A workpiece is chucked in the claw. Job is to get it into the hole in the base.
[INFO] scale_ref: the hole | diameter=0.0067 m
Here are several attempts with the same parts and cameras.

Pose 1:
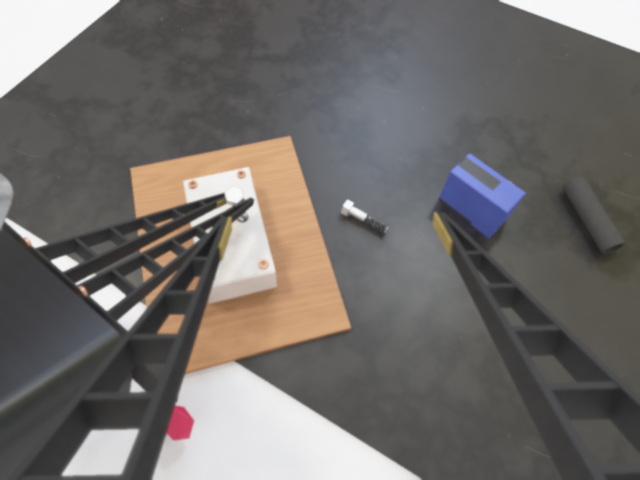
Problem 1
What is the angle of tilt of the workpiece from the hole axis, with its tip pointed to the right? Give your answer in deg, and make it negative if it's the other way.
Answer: 3

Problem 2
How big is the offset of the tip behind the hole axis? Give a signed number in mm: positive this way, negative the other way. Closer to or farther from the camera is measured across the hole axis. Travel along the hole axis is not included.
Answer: 0

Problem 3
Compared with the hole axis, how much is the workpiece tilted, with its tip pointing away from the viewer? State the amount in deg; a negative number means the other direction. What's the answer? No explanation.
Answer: 8
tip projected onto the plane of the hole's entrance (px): (242, 217)
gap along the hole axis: 1 mm

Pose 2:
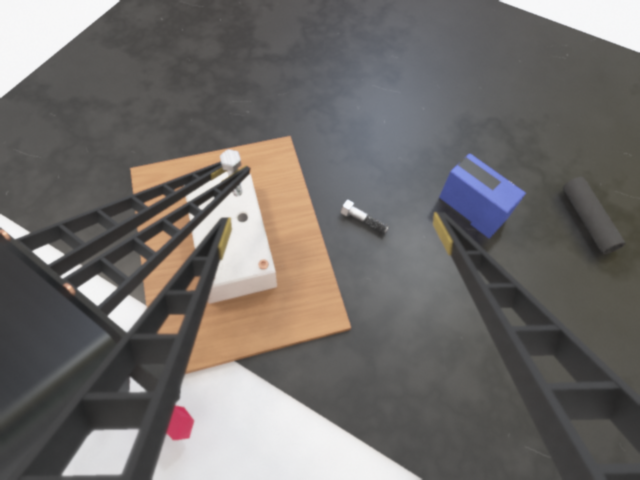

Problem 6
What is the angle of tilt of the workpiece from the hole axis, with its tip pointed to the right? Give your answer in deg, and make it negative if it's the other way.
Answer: 0

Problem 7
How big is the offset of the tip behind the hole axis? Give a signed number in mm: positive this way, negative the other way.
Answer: 0

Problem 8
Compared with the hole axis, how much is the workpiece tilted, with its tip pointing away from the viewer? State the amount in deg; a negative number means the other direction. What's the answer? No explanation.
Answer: 0
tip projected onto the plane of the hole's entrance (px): (242, 216)
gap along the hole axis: 26 mm

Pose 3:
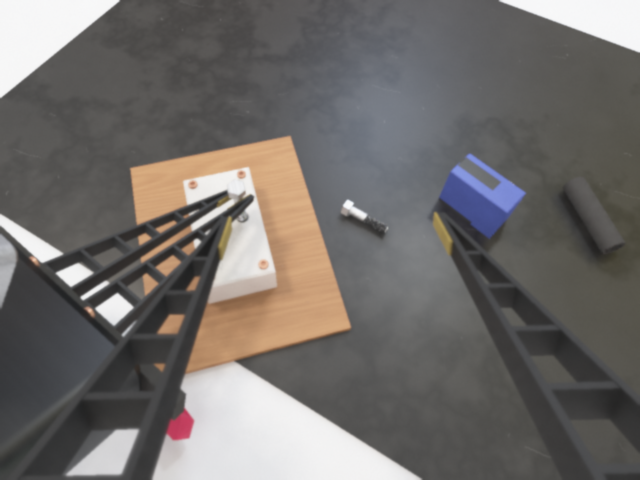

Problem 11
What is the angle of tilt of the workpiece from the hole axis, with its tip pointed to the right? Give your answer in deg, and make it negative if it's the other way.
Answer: 0

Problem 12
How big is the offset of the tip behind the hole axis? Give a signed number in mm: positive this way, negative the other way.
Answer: 0

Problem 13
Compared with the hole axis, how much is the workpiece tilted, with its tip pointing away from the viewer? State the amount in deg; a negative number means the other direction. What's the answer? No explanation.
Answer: 0
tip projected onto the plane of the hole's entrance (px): (242, 216)
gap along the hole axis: 0 mm

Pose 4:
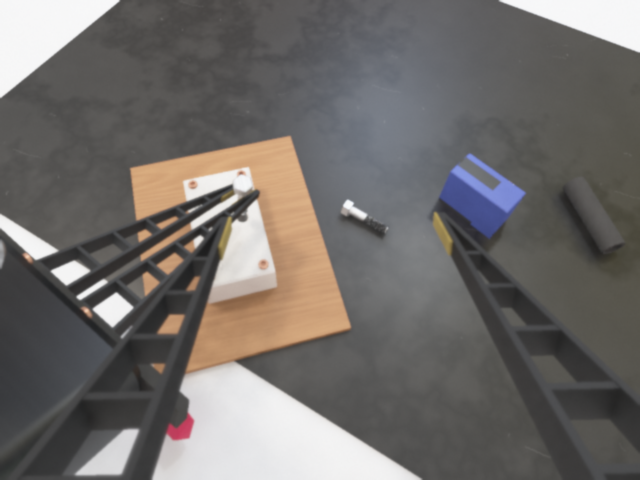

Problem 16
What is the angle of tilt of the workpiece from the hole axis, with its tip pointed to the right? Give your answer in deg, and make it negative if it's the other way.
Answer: -5

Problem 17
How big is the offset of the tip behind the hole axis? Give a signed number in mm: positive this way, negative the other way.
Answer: -3

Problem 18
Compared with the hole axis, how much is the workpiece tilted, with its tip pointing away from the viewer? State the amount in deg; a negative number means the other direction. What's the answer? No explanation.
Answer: 6
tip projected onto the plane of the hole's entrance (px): (245, 220)
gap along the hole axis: 12 mm

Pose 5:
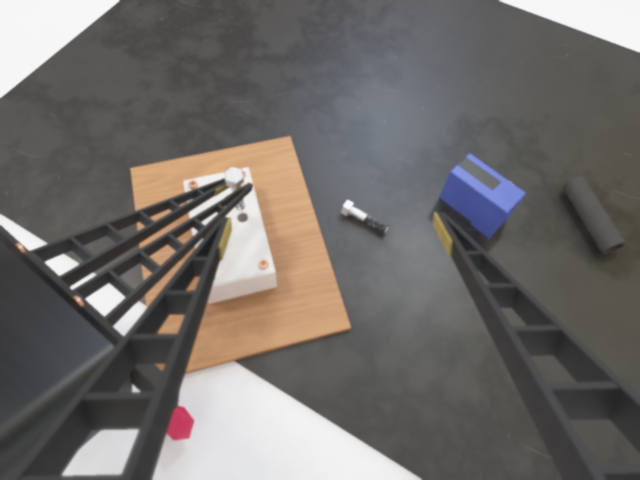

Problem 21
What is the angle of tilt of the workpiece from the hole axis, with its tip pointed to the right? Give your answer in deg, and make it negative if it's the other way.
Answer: 0

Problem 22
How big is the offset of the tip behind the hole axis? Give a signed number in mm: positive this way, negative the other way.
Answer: 0

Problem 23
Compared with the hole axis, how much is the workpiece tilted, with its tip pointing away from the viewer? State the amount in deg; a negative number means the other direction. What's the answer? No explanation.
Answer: 0
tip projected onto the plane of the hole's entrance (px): (242, 217)
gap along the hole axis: 12 mm

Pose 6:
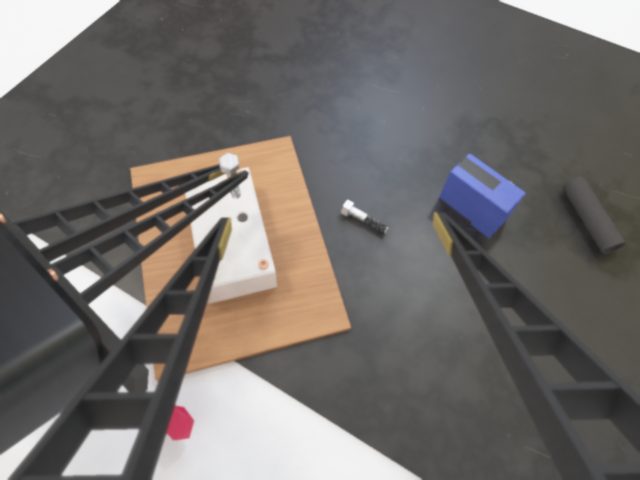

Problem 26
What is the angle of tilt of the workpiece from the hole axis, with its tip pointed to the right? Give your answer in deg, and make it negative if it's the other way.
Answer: 0

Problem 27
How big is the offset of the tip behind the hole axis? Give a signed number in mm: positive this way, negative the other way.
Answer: 4

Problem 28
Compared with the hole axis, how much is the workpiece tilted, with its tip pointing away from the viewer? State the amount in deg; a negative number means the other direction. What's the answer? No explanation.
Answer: 0
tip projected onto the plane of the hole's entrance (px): (239, 212)
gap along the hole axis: 19 mm

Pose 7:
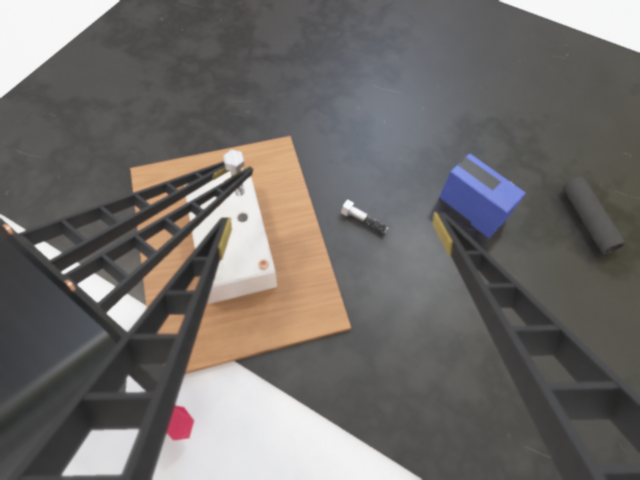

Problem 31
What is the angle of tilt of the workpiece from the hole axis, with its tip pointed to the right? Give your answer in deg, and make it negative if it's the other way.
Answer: -1

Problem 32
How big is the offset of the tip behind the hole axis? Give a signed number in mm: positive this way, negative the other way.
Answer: 1

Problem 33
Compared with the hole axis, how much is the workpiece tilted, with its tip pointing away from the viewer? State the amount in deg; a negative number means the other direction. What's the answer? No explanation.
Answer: 1
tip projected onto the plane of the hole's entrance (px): (244, 214)
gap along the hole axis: 25 mm

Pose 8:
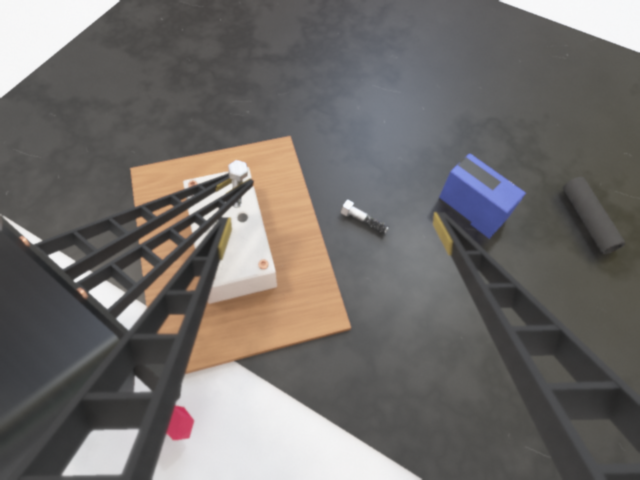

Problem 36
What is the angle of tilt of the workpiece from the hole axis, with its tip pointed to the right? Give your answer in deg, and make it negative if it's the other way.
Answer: -9

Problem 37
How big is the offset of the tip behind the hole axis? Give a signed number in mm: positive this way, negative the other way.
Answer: 2

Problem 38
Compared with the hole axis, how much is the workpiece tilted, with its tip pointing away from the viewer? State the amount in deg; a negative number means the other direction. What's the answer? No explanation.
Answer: -4
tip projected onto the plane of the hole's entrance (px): (238, 215)
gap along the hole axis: 12 mm
